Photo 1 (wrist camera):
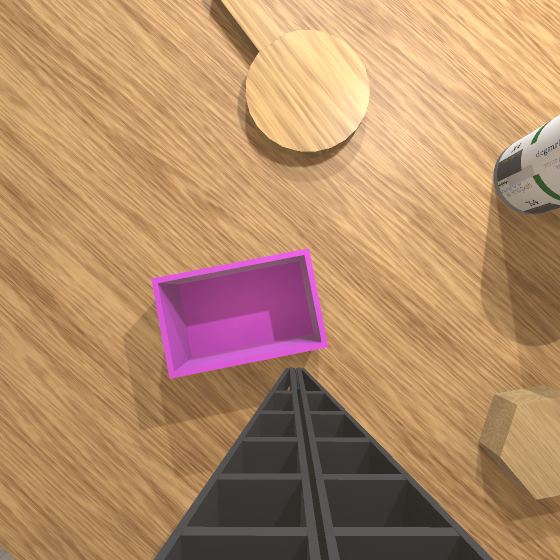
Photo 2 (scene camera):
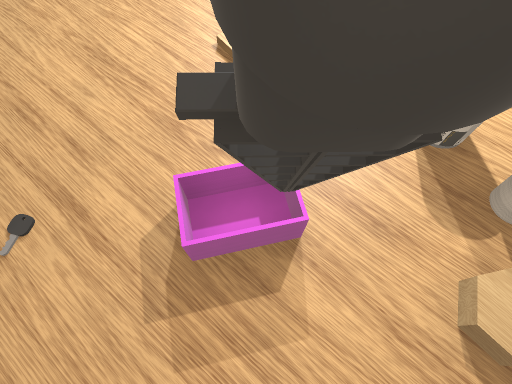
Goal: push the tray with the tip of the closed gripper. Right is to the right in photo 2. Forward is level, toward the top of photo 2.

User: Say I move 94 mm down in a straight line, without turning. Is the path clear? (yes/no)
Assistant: no
